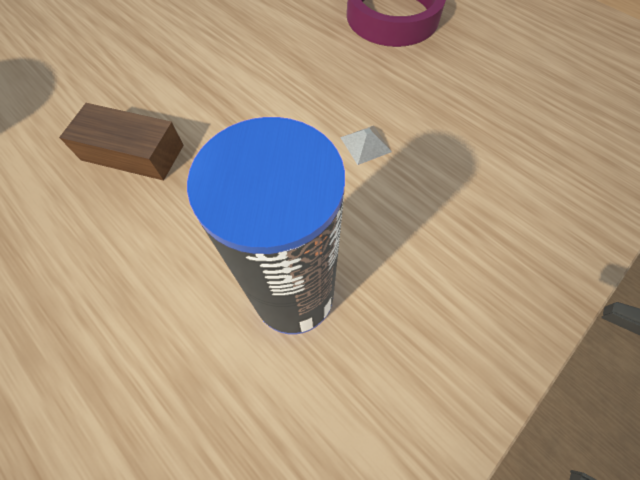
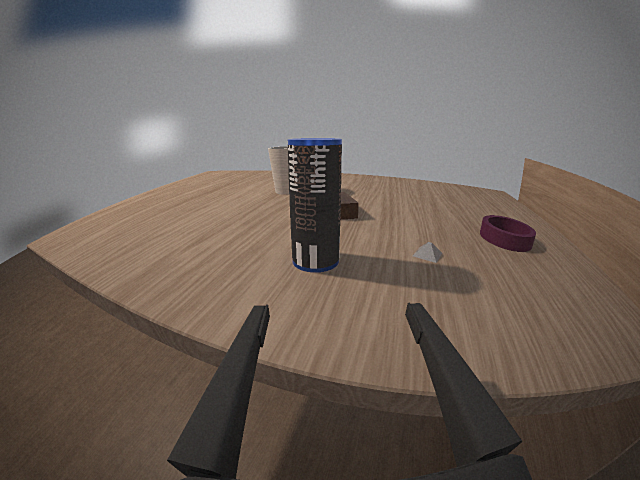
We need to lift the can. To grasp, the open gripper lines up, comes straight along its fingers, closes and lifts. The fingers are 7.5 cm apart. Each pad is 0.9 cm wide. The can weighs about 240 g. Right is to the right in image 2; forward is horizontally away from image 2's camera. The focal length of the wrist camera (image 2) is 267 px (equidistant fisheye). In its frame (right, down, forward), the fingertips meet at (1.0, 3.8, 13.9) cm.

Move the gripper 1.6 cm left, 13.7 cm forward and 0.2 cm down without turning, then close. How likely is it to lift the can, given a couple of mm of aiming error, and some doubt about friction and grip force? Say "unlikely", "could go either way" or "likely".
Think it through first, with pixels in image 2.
Open fingertips: (277, 224) and (352, 224)
Their height above the table: 5.1 cm
Way in: clear.
The fingers overlap it by 0.8 cm from their tips.
They meet a corner or a slope.
That's too steep for friction to hold.
Answer: unlikely

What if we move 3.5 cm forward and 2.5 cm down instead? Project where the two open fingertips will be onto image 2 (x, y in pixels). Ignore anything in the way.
(280, 306) and (387, 305)

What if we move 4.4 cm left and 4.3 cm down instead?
(212, 355) and (326, 362)
